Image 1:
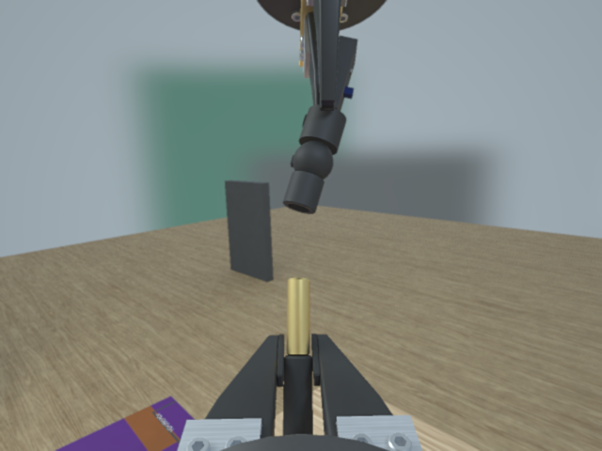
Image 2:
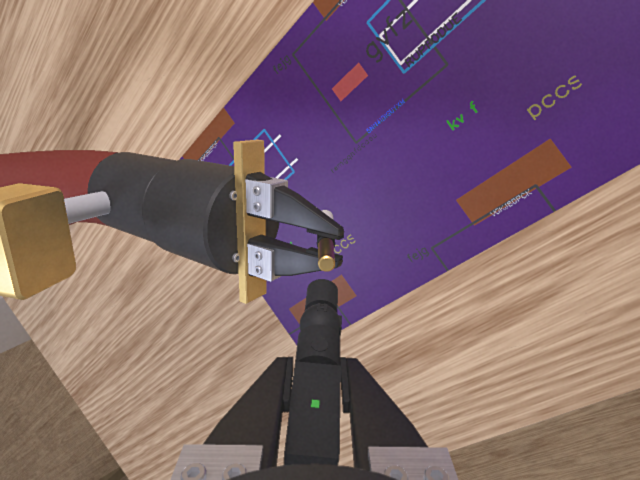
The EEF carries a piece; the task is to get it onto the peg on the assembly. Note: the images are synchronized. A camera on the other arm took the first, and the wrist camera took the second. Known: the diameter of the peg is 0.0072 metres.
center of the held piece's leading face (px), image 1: (298, 208)
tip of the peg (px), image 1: (298, 278)
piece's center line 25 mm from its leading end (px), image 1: (319, 140)
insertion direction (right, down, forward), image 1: [0.00, 0.97, -0.25]
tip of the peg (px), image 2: (326, 264)
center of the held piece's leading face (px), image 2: (322, 289)
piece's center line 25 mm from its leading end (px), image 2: (318, 344)
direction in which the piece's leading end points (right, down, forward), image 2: [0.05, -0.60, 0.80]
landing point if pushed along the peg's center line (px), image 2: (322, 264)
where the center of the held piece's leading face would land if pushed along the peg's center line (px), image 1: (298, 278)

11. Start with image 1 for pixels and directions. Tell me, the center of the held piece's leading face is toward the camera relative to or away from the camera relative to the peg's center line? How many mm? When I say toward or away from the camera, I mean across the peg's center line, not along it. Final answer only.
2 mm toward

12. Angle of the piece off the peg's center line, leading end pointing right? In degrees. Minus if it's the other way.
-16

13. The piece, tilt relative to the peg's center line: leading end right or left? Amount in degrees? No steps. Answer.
16° left

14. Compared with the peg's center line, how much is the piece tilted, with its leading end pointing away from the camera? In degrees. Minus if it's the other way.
2

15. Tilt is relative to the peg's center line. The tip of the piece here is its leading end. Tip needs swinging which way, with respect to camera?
Toward the camera.

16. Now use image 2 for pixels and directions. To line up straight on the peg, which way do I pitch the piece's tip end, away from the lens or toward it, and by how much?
Away from the lens, 16°

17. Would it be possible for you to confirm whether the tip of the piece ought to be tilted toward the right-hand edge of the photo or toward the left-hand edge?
It ought to be tilted toward the left-hand edge.
